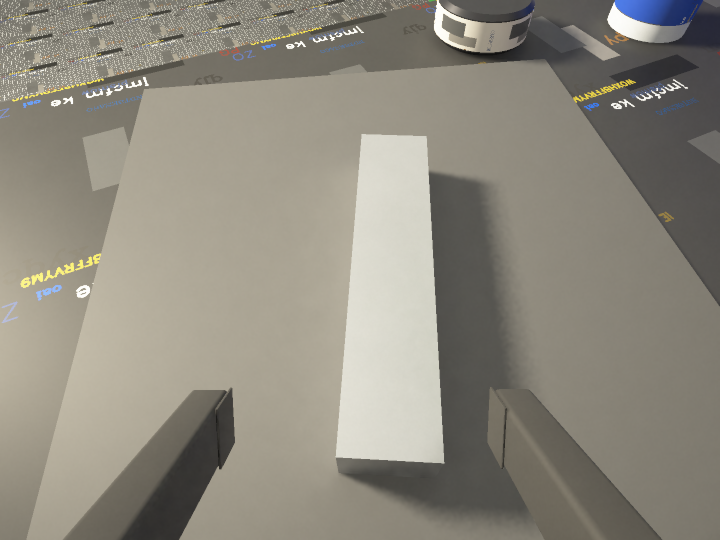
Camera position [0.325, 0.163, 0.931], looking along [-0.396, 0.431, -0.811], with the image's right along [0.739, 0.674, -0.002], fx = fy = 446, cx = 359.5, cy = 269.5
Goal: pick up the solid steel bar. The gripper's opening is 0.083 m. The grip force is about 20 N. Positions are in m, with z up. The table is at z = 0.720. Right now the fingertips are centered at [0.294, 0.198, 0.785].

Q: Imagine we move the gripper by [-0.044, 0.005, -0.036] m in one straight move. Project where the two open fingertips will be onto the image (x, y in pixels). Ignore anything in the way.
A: [200, 364] and [390, 364]

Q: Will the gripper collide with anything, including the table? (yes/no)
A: yes

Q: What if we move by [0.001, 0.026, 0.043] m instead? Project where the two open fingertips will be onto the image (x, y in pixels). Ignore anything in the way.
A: [274, 296] and [580, 296]

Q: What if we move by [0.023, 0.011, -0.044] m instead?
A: [317, 468] and [526, 468]

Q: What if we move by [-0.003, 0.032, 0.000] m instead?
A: [300, 343] and [530, 342]

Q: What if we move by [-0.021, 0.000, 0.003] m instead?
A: [192, 370] and [437, 369]

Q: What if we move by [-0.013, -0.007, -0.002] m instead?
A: [193, 407] and [441, 406]

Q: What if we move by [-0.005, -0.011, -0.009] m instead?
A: [204, 440] and [451, 439]

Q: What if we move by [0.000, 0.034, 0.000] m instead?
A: [309, 344] and [540, 344]

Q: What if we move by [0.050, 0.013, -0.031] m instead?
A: [373, 514] and [610, 513]
